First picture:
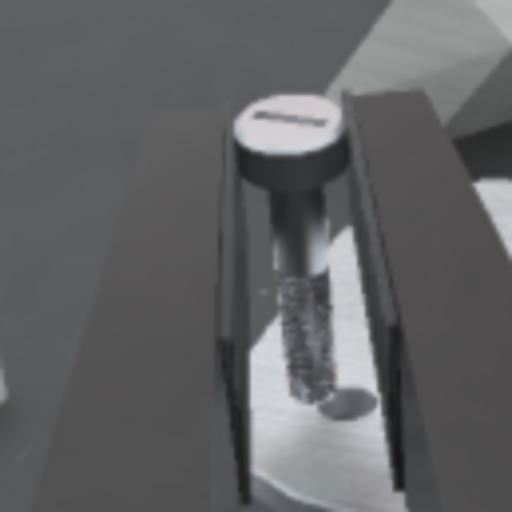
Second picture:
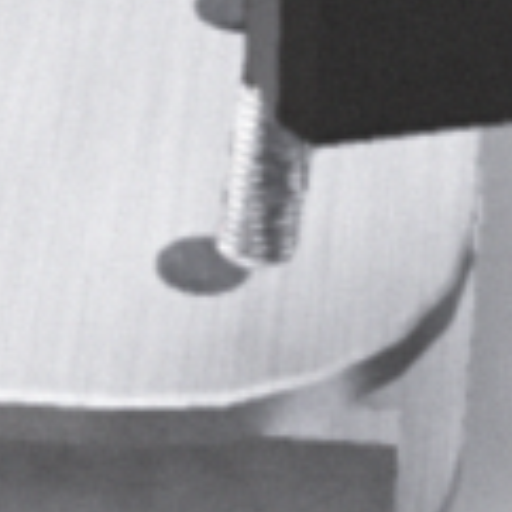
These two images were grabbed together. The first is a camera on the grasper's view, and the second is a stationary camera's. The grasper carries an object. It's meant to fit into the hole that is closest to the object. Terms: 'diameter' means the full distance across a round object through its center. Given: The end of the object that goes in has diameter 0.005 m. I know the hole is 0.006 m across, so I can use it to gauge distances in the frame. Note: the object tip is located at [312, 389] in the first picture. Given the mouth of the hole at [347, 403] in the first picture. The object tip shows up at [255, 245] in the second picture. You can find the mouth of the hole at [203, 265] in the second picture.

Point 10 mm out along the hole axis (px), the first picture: [341, 316]
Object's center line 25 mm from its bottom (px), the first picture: [293, 164]
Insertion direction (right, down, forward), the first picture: [0.09, 0.90, 0.43]
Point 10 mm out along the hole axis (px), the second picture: [206, 130]
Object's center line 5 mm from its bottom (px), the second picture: [267, 175]
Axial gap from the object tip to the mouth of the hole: 3.4 mm
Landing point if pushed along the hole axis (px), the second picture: [254, 290]
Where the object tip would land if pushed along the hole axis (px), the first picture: [315, 418]
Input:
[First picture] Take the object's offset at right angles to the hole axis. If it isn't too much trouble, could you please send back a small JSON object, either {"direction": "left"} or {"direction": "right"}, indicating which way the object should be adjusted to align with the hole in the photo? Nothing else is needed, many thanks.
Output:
{"direction": "right"}
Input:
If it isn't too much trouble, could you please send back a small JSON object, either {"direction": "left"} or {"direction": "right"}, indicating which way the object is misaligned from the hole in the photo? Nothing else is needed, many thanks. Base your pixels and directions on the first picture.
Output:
{"direction": "left"}
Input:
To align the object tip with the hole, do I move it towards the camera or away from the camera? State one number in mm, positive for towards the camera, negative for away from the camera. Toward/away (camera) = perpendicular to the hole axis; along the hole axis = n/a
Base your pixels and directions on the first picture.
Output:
-2.1
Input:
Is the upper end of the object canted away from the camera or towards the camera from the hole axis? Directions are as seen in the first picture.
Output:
Towards
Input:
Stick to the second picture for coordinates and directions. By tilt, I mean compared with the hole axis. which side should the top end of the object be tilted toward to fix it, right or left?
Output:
left
